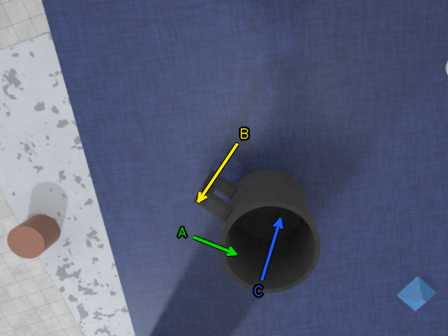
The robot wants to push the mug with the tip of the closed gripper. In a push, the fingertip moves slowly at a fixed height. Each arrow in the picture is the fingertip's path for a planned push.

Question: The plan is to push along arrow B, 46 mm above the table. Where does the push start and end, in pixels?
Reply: From (236, 144) to (198, 200)

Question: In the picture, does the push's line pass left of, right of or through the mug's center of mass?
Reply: Left of it

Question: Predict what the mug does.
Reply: It slides, and turns counterclockwise by about 30° (seen from above).
